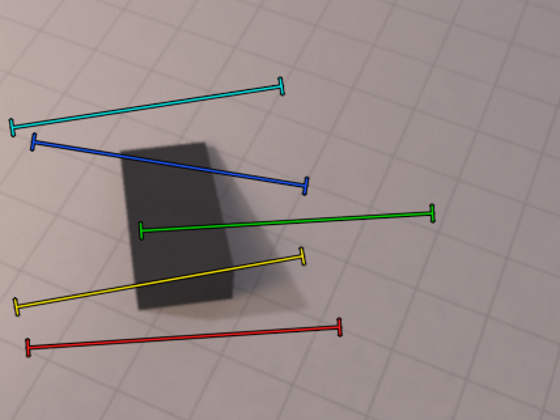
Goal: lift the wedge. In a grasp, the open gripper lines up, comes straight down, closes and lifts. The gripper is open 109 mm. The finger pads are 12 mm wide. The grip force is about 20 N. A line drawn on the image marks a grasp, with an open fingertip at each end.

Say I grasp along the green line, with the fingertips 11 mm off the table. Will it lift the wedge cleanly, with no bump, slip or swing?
No.
